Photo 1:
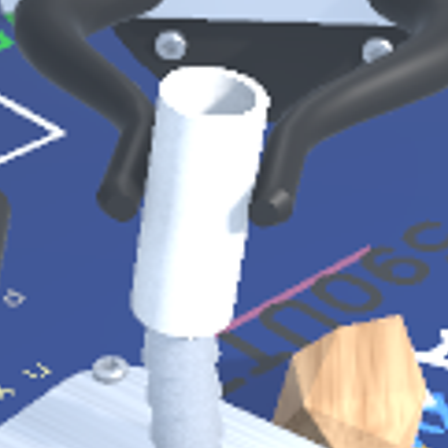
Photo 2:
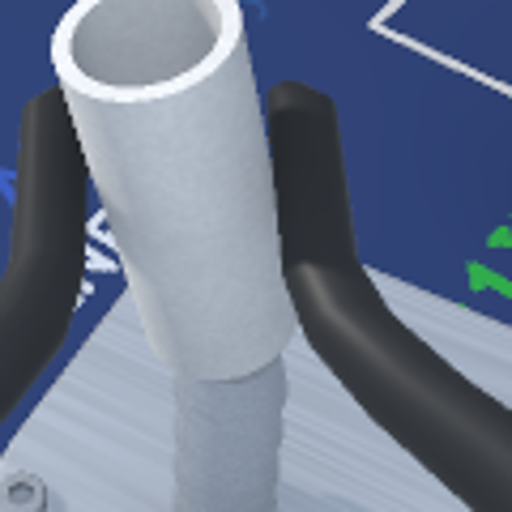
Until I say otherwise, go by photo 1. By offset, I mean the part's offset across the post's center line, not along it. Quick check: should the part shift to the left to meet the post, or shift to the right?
It should shift to the left.

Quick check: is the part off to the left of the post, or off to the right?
It's off to the right.

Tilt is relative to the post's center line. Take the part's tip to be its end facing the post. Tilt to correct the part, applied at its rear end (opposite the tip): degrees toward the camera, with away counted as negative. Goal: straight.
-2.1°

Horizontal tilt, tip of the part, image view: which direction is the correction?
Right

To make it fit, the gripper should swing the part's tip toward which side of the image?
Right

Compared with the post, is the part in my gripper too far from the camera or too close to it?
It's too close to the camera.
